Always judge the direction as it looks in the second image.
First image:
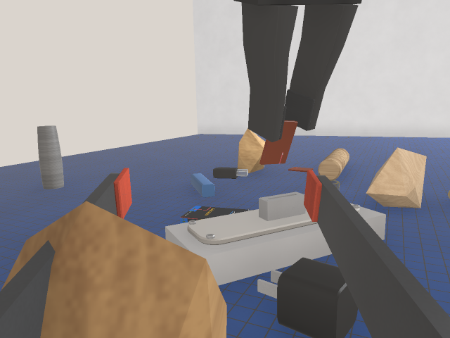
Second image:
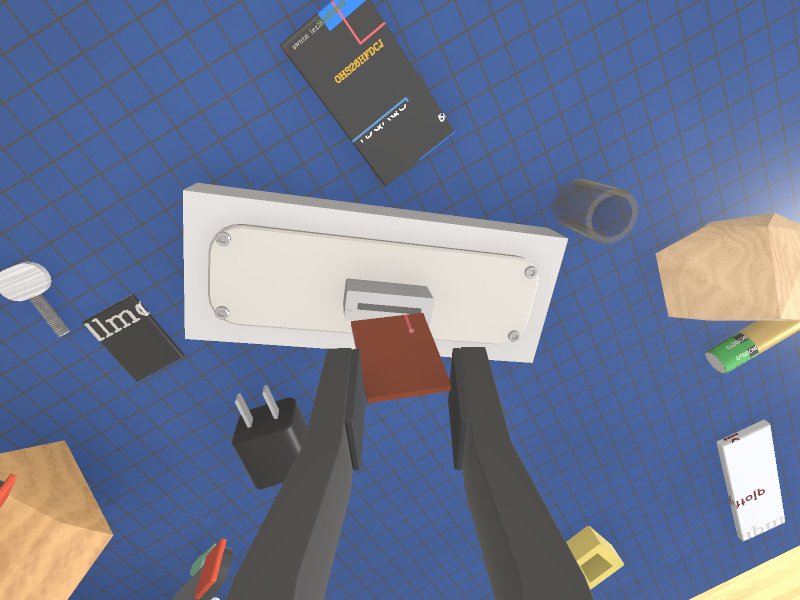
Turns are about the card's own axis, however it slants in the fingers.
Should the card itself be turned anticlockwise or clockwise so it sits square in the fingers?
Anticlockwise
